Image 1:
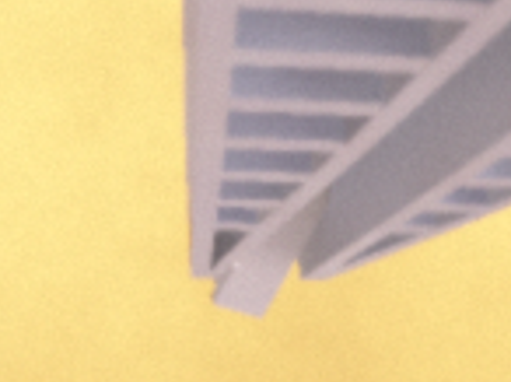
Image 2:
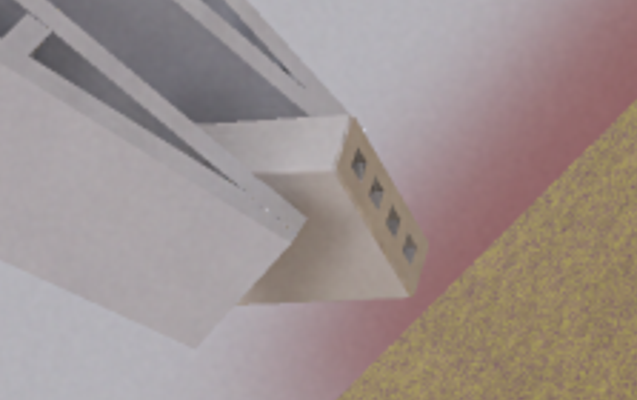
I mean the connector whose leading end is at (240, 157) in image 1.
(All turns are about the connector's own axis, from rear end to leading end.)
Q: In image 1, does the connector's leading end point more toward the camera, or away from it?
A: Away
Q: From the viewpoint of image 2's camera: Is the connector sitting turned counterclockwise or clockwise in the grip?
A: Counterclockwise
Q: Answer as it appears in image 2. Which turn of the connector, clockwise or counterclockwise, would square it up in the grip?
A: Clockwise
